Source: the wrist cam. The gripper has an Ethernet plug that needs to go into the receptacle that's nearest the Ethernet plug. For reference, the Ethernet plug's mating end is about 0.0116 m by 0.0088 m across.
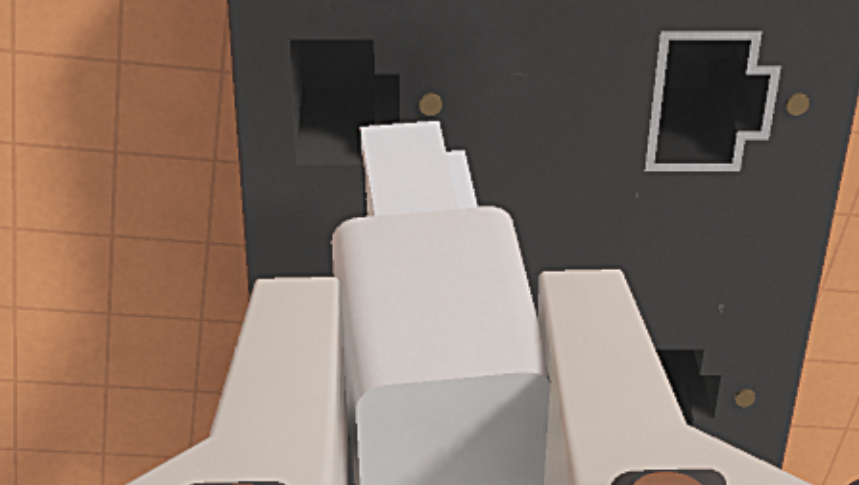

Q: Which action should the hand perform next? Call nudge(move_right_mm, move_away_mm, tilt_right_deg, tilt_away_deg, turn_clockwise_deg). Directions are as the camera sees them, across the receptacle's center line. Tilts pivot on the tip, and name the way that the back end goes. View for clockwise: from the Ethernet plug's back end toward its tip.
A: nudge(-5.9, -2.7, -6, -8, 2)
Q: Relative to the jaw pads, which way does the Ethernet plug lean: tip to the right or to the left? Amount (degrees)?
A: 6° left
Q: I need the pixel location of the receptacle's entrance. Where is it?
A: [333, 103]
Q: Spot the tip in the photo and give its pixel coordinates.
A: [400, 177]
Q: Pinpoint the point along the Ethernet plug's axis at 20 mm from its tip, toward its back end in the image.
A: [430, 337]
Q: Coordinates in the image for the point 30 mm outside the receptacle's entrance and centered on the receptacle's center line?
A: [325, 293]
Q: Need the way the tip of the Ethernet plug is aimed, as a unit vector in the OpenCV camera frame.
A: [-0.13, -0.73, 0.68]
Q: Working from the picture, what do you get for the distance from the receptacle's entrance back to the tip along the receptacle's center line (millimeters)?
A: 8.1
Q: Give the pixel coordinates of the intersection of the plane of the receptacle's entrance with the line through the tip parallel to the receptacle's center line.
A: [399, 131]
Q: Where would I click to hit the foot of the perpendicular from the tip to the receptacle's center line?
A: [331, 148]
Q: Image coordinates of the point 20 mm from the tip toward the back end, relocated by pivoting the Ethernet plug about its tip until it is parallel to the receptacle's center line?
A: [403, 309]
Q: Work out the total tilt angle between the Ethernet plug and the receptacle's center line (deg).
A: 10
